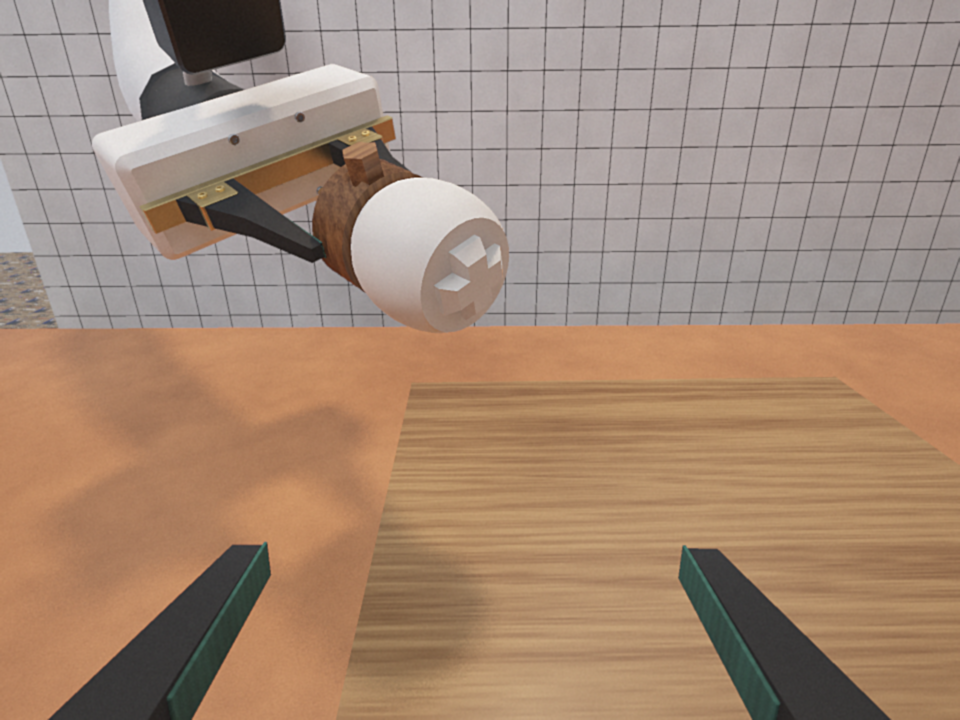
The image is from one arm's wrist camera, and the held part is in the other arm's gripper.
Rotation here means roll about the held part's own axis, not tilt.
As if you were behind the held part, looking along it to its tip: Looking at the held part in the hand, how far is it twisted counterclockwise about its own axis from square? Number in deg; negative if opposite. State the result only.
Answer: -4.6
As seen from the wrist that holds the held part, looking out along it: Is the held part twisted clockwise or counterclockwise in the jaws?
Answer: clockwise
